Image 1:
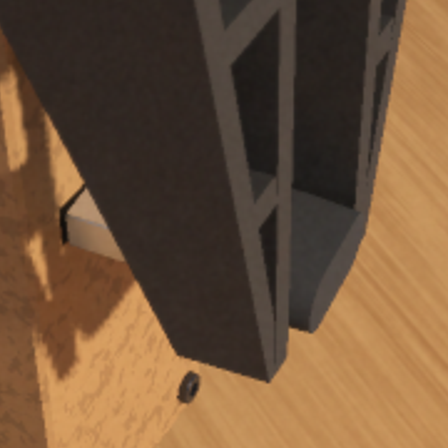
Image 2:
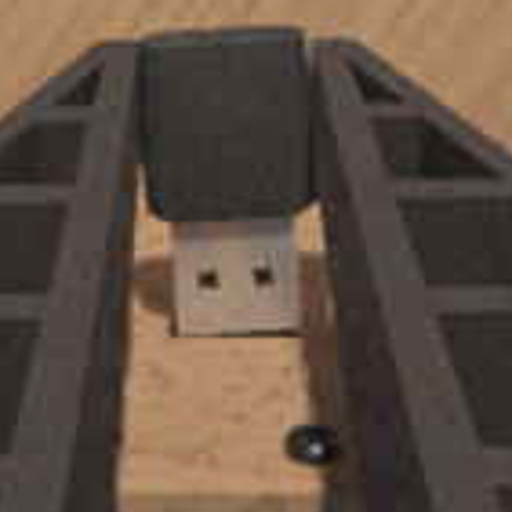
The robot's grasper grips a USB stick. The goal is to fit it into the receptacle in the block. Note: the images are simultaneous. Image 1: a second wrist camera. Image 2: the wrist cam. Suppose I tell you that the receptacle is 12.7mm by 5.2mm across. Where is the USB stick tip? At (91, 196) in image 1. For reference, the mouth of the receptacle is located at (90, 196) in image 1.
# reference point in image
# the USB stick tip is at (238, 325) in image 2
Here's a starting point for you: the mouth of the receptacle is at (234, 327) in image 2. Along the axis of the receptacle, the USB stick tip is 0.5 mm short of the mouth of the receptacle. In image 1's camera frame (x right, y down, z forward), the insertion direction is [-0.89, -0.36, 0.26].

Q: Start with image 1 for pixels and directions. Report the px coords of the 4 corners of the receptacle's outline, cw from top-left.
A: (118, 146), (120, 183), (62, 247), (58, 210)

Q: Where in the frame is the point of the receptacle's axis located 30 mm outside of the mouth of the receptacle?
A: (337, 284)

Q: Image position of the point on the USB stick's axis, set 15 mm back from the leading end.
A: (215, 234)

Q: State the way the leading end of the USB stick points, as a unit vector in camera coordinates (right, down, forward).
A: [-0.92, -0.32, 0.23]

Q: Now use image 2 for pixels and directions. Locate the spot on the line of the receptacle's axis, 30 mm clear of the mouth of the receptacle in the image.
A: (232, 29)

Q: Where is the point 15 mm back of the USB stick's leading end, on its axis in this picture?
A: (229, 178)

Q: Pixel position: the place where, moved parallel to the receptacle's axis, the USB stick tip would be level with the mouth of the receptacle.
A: (238, 329)

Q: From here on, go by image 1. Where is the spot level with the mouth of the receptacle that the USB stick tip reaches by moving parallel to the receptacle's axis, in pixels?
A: (88, 194)

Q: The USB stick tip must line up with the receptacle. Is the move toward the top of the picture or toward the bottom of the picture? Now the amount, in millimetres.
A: 0.1 mm down

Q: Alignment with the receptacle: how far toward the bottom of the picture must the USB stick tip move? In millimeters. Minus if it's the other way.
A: 0.1

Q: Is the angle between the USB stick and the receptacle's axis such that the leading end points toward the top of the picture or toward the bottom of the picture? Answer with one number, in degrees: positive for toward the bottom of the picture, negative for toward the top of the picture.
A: 2

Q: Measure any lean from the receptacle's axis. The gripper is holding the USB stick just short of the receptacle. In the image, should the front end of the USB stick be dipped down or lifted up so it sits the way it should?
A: up

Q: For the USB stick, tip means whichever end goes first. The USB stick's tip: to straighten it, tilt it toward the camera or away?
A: Away, by 2°.

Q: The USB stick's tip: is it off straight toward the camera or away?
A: Toward, by 2°.

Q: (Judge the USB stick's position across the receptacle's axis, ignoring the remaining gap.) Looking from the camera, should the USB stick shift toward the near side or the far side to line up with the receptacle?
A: Far side

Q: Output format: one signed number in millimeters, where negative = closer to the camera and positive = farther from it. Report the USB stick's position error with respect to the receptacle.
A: -0.7
